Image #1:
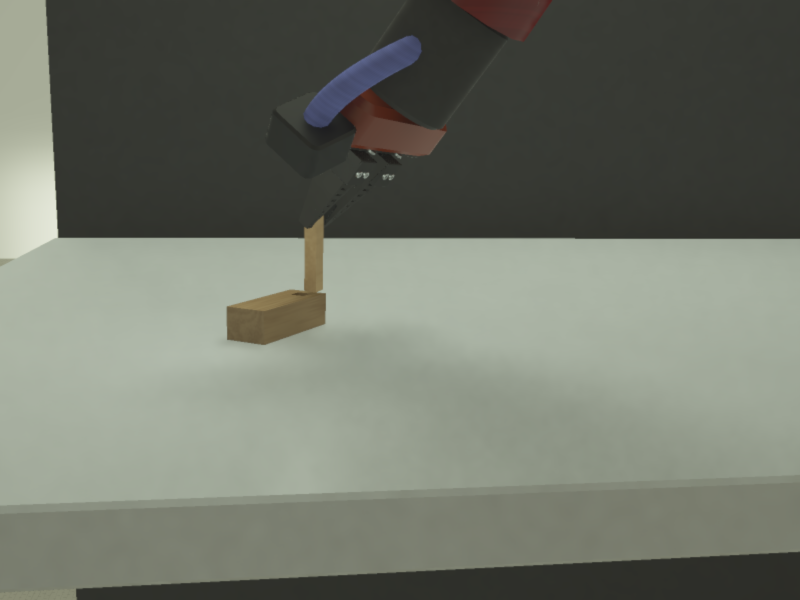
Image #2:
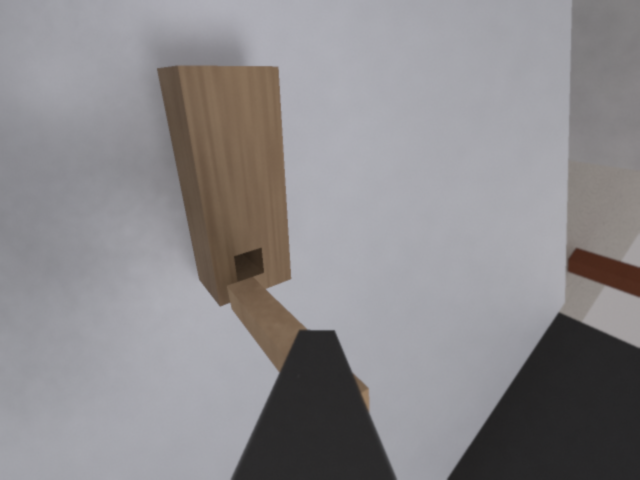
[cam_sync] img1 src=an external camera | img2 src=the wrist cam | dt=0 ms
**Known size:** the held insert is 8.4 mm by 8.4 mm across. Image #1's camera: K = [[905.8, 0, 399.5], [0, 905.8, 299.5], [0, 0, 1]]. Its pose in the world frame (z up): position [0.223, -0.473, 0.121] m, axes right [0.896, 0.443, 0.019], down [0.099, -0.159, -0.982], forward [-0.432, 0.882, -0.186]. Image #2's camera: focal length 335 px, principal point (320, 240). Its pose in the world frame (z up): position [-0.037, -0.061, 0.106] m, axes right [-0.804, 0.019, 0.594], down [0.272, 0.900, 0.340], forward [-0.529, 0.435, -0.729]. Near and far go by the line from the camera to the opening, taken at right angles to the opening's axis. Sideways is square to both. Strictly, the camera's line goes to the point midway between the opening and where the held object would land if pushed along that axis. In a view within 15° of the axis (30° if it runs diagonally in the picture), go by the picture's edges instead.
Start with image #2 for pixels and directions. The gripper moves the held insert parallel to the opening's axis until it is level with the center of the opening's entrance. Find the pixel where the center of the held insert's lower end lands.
(239, 290)
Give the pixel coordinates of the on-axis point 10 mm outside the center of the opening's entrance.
(264, 278)
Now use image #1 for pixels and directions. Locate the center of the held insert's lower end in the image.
(313, 290)
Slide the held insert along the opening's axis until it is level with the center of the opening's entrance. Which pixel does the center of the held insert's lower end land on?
(313, 292)
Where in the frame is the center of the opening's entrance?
(300, 294)
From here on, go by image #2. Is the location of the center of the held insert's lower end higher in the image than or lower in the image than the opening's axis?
lower
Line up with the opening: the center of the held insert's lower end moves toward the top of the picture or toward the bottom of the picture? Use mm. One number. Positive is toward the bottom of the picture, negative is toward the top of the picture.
-8
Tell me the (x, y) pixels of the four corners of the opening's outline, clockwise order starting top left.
(233, 256), (261, 247), (264, 272), (237, 282)
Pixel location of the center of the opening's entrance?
(249, 264)
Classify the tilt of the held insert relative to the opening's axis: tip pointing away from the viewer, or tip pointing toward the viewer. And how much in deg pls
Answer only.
away, 6°
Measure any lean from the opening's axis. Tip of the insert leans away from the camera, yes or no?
Yes
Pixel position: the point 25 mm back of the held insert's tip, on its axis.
(277, 333)
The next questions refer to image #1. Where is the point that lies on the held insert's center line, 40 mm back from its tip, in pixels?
(314, 226)
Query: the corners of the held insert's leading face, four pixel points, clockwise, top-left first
(304, 290), (311, 287), (322, 289), (315, 292)
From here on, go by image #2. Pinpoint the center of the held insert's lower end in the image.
(242, 293)
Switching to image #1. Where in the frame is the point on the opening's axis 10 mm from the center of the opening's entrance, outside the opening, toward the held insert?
(300, 278)
